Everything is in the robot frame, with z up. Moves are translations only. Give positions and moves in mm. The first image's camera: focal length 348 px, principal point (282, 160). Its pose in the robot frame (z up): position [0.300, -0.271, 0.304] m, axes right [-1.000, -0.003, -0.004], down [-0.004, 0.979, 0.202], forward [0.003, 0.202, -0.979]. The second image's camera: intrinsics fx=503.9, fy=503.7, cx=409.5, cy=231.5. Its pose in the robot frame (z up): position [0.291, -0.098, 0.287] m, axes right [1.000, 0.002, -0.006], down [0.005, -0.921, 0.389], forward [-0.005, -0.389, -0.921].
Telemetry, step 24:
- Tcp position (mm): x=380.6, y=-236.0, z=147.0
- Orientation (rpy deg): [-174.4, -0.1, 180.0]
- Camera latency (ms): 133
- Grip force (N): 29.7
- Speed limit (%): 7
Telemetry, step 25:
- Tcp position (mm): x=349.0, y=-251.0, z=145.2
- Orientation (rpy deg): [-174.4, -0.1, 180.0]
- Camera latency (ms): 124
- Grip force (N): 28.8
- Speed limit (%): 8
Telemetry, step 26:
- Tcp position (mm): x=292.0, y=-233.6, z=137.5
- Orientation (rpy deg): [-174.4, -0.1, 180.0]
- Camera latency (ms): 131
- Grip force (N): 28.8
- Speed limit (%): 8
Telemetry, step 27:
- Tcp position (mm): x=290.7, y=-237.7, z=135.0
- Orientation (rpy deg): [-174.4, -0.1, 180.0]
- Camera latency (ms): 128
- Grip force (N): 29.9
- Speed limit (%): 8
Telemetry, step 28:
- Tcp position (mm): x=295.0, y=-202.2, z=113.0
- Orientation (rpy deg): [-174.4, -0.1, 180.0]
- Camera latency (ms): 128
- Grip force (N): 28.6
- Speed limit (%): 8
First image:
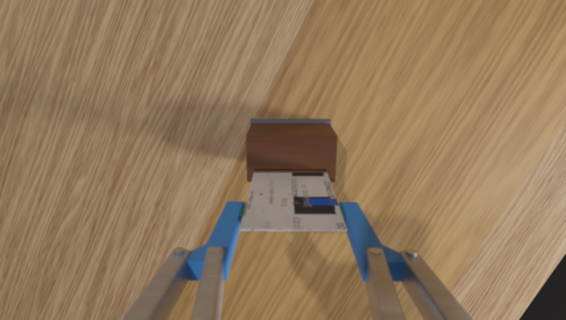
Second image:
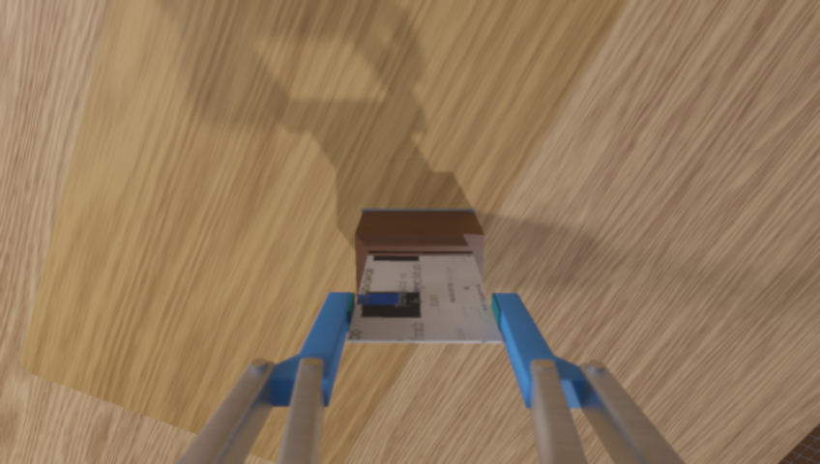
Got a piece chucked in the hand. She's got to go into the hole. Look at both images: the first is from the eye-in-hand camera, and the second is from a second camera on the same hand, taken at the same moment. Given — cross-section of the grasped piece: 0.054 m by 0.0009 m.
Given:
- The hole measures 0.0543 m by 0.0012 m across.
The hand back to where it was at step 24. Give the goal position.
x=380.6, y=-236.0, z=147.0
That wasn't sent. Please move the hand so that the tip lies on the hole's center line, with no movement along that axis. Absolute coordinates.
x=295.0, y=-202.3, z=113.0
